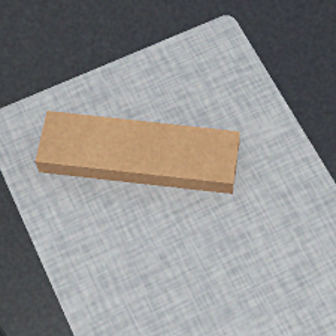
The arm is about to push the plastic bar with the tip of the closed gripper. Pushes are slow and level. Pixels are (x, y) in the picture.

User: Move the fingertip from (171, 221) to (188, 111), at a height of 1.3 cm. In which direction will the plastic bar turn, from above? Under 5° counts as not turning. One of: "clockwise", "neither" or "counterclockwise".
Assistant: counterclockwise

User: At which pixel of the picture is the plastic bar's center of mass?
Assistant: (139, 152)

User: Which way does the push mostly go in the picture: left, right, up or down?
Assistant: up
